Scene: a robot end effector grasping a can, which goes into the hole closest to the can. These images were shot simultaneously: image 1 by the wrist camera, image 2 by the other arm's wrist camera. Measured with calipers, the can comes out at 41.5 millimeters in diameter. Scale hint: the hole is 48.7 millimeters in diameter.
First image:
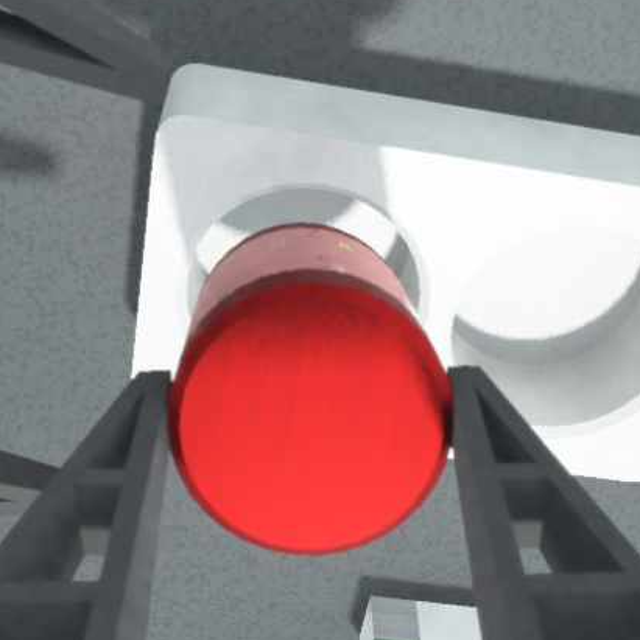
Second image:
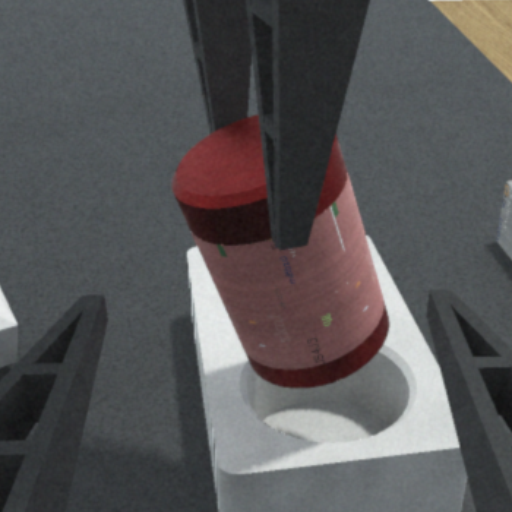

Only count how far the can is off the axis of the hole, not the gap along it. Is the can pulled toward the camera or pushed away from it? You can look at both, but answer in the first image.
pulled
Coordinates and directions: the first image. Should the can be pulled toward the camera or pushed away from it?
pushed
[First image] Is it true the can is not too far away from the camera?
Yes
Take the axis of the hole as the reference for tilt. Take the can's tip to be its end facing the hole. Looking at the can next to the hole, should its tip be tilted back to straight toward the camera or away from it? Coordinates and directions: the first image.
Its tip should be tilted back toward the camera.
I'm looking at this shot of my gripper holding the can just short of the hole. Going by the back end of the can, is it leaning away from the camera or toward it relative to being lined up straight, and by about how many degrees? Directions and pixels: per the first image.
Toward the camera, 18°
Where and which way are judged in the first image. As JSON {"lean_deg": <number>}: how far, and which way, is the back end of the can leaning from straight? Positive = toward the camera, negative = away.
{"lean_deg": 18}
